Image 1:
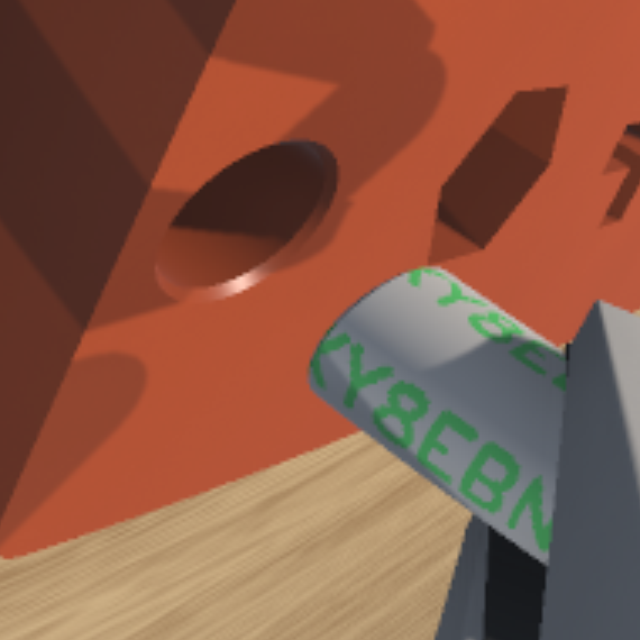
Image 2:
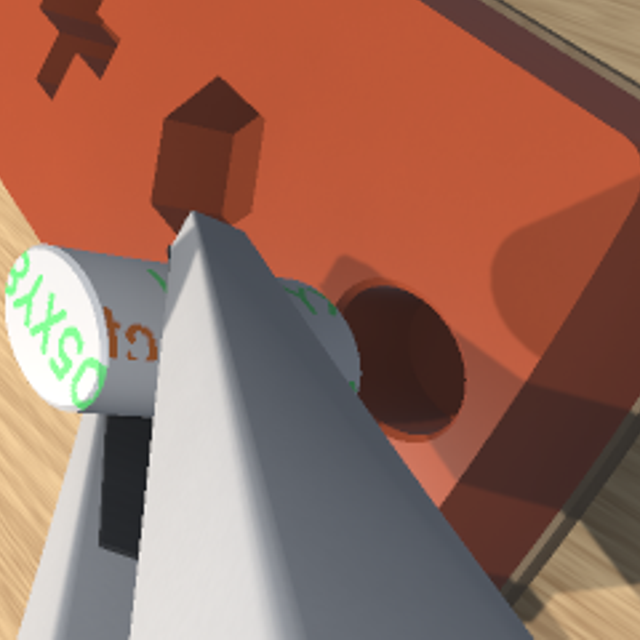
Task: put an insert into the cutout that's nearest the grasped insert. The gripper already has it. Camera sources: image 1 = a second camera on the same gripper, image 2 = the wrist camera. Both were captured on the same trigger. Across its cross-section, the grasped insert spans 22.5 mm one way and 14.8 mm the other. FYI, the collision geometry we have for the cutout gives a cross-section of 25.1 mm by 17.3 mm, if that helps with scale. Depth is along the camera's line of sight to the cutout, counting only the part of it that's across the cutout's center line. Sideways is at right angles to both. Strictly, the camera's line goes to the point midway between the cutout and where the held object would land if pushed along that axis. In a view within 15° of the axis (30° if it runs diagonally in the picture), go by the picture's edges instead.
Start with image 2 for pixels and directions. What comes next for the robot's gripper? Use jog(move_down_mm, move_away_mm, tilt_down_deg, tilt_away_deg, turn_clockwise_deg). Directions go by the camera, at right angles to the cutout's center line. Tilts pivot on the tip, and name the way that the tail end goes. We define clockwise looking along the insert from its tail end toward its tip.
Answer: jog(0.9, 0.4, 0, 0, 0)

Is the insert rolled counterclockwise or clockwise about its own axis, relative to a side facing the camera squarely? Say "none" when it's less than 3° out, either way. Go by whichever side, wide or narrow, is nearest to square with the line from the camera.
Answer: clockwise
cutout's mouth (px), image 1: (252, 222)
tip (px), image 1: (379, 329)
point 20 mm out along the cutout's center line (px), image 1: (408, 341)
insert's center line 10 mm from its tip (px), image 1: (463, 390)
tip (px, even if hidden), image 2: (304, 348)
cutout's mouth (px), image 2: (393, 359)
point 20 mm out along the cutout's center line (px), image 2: (282, 354)
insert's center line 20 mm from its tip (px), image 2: (175, 339)
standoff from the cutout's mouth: 16.8 mm
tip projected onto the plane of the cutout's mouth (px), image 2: (396, 352)
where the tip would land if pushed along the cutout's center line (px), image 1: (249, 229)

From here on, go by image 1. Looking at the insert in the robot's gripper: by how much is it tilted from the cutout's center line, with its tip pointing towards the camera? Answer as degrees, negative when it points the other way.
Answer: 0
